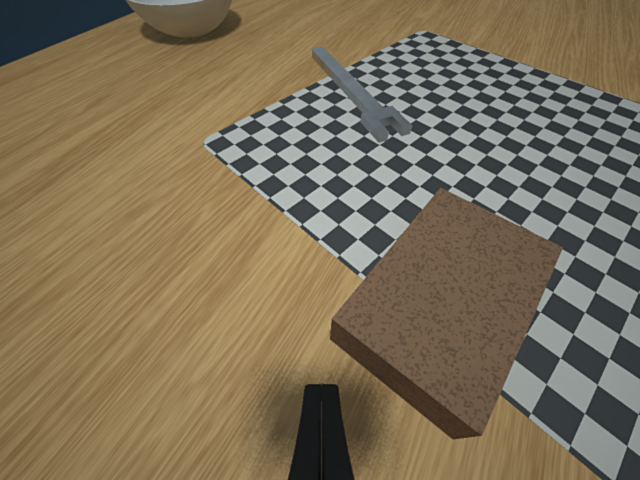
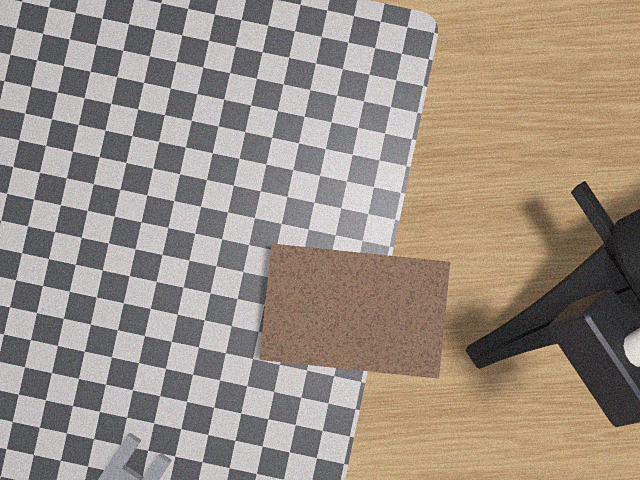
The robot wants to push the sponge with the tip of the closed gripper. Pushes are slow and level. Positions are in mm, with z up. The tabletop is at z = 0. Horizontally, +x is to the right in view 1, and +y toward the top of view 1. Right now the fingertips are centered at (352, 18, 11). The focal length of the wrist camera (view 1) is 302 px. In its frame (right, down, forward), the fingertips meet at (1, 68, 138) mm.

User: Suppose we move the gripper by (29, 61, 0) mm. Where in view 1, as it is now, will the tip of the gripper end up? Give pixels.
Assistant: (372, 271)

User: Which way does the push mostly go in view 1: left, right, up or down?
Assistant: up

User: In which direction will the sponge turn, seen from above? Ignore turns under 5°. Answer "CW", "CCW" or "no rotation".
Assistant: CW

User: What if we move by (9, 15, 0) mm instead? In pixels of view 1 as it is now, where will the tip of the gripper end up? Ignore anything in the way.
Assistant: (339, 354)
